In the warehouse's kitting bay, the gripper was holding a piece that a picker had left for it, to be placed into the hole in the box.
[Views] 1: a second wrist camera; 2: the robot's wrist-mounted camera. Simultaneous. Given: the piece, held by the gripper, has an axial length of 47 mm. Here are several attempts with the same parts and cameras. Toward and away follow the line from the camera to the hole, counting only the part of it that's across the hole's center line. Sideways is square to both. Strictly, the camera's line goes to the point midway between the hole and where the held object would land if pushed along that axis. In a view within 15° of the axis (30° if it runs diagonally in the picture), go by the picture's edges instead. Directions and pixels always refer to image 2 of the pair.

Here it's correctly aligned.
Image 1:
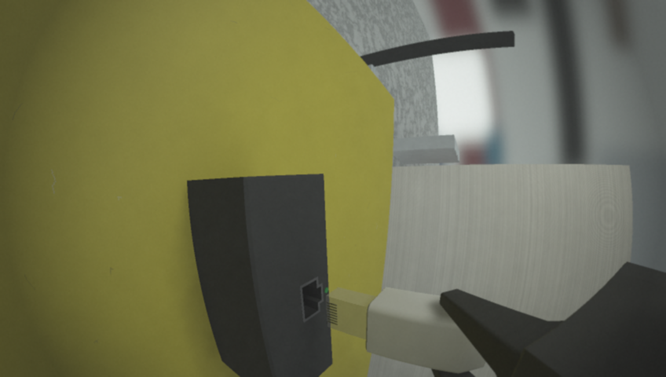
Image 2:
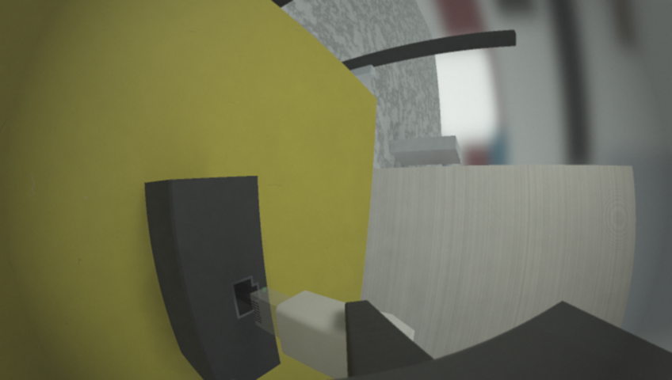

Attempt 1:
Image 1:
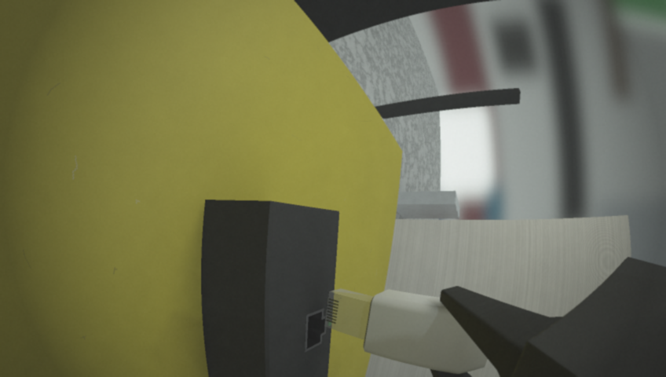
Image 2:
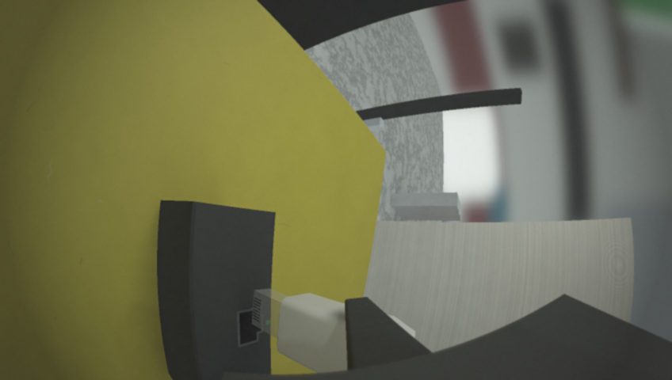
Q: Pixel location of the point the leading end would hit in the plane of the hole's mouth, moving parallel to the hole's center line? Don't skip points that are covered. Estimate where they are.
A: (249, 300)

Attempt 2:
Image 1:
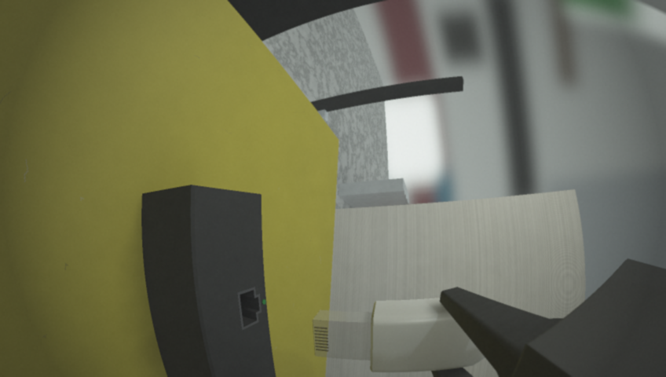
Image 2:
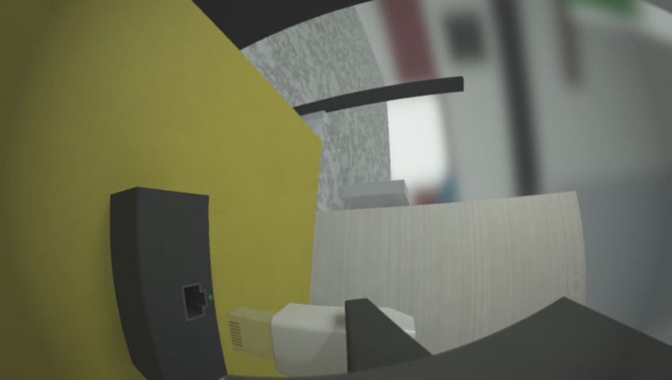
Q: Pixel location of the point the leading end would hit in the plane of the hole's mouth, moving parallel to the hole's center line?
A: (181, 305)
